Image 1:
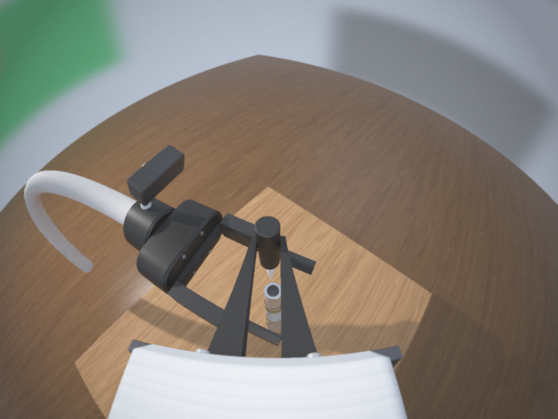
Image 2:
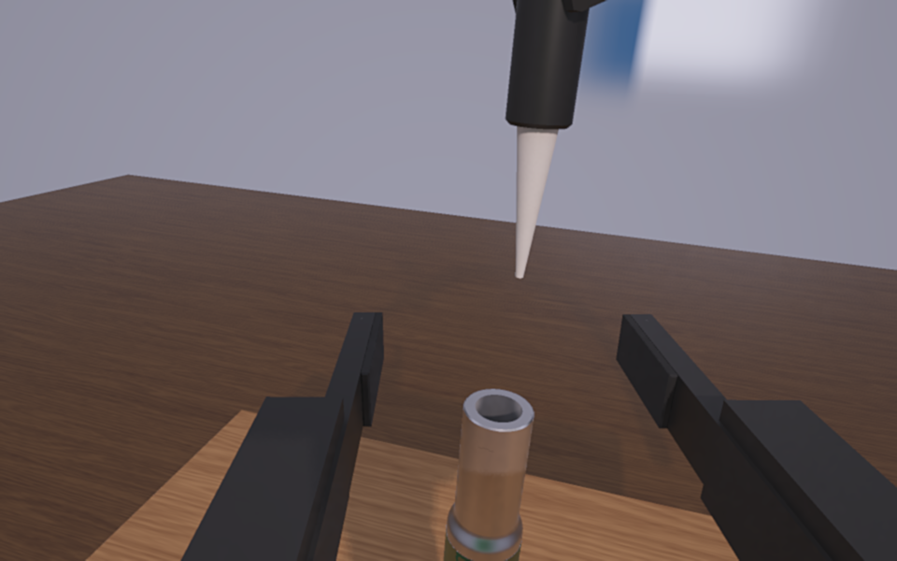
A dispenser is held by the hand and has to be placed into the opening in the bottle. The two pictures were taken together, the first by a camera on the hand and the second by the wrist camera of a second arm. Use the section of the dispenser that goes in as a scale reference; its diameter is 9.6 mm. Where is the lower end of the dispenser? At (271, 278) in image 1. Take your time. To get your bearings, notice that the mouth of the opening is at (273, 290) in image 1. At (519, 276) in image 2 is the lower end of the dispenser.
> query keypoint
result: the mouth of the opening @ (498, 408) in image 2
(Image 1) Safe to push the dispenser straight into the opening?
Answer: Yes. It's lined up and straight, so slide it straight in.
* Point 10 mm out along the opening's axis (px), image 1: (272, 287)
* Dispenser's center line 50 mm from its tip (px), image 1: (269, 253)
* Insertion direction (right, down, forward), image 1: [0.00, 0.61, 0.80]
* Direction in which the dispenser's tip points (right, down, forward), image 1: [0.00, 0.61, 0.80]
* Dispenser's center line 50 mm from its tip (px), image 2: (545, 63)
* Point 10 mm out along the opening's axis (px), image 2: (502, 377)
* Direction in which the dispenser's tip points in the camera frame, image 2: [-0.06, 0.92, 0.38]
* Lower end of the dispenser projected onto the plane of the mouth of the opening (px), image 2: (502, 409)
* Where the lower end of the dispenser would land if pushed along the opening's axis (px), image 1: (272, 291)
